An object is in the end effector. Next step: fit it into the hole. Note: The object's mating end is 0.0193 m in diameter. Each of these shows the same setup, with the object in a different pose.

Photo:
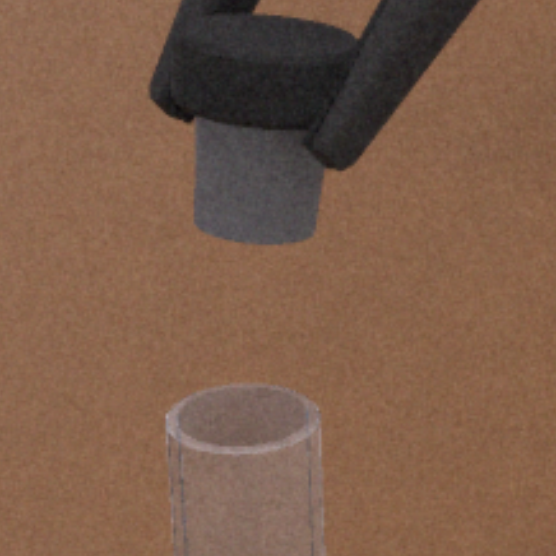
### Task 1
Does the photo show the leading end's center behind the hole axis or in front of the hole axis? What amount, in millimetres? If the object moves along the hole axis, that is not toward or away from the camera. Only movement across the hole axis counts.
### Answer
Behind, 2 mm

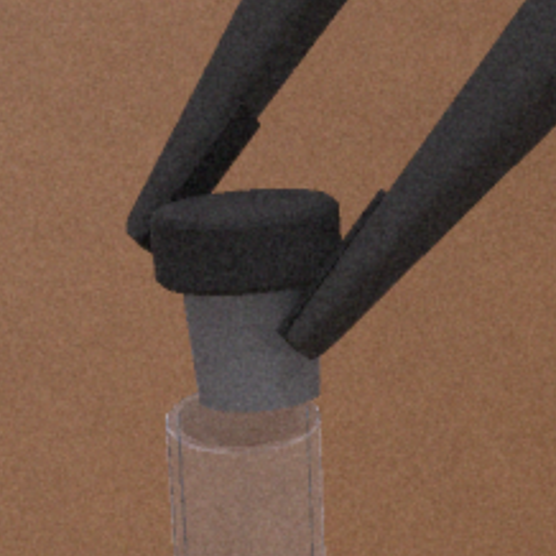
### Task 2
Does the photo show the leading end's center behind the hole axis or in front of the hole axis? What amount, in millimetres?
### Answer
In front, 11 mm

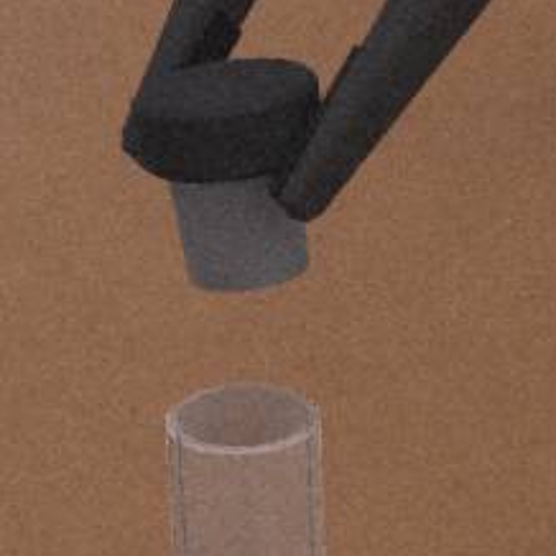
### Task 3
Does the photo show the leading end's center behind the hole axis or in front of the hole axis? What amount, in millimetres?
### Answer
Behind, 2 mm

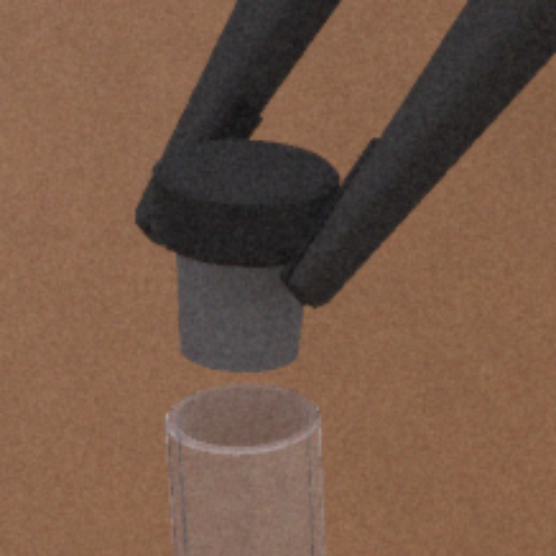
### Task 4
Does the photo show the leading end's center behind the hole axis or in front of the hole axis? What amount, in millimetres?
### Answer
0 mm

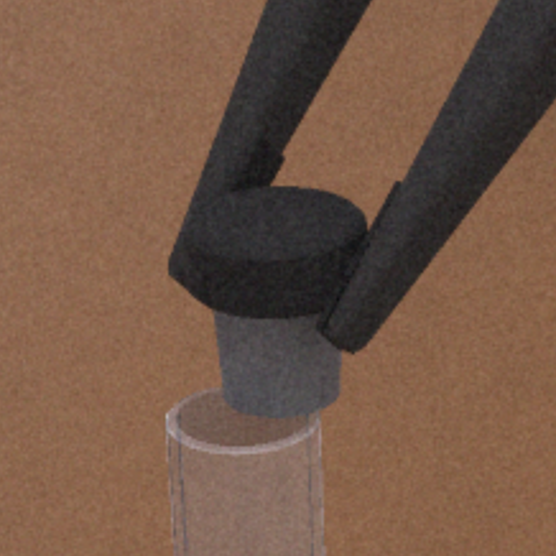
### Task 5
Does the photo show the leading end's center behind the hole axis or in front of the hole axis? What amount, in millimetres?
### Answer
Behind, 4 mm

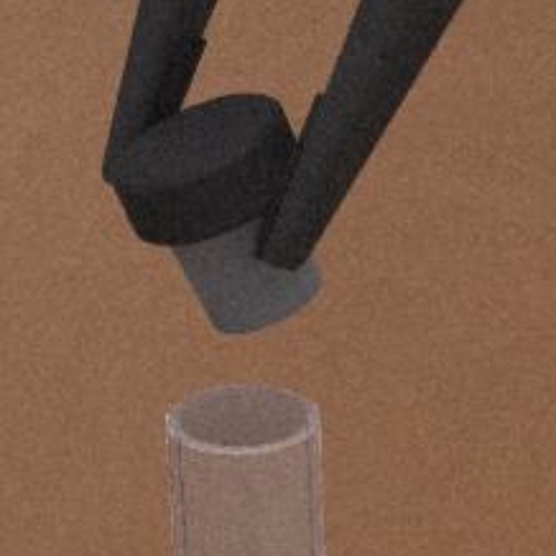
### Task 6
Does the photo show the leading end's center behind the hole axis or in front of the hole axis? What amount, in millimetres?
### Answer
Behind, 7 mm

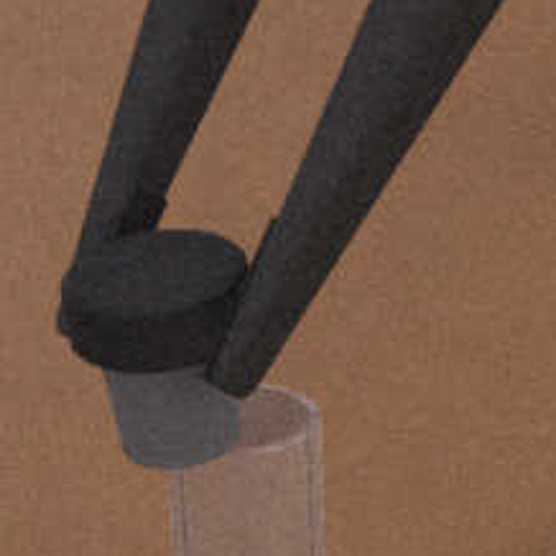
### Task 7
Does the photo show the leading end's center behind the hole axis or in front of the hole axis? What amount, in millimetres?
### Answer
In front, 9 mm

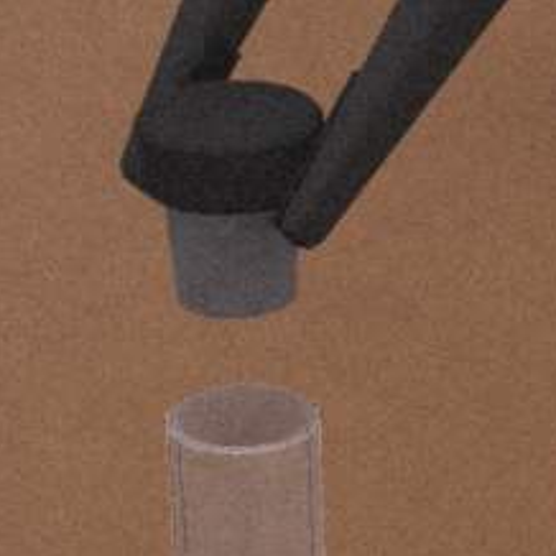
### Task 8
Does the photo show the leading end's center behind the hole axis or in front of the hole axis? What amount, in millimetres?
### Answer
0 mm
